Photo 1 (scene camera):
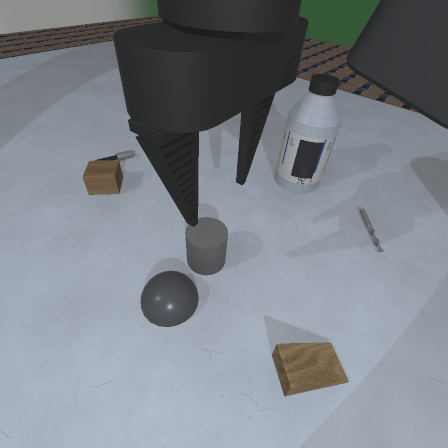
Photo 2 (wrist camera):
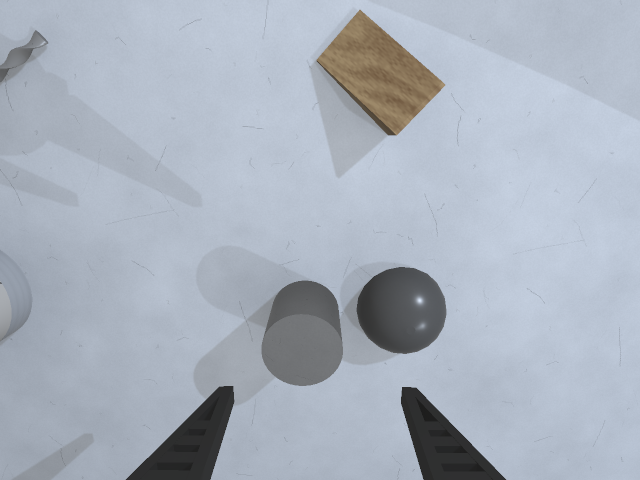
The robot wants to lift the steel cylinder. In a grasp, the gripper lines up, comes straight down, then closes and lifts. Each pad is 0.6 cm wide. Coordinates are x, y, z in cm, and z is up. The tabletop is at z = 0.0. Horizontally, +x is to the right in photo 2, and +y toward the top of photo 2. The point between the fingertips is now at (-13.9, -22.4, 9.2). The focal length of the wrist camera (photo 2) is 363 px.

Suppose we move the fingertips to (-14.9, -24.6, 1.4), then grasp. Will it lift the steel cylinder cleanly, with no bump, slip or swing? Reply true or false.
true
